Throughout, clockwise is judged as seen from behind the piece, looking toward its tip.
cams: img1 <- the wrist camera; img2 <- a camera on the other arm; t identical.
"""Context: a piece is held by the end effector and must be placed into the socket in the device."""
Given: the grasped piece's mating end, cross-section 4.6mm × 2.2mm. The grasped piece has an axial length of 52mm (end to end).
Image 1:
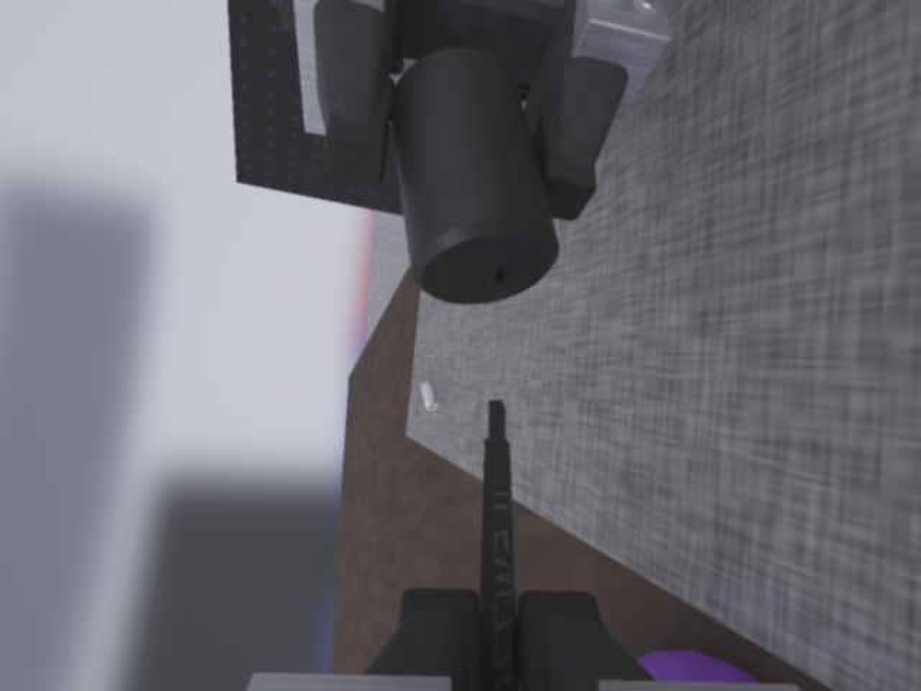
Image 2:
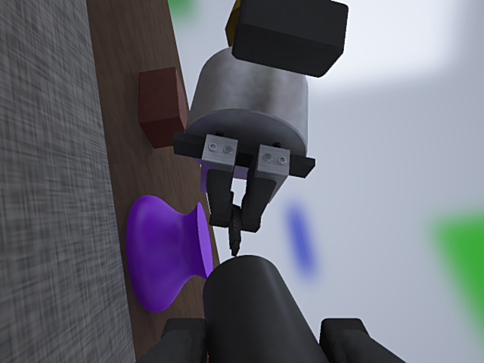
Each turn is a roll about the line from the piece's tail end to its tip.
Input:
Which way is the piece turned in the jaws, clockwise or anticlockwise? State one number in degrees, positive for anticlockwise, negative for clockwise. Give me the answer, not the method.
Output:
12
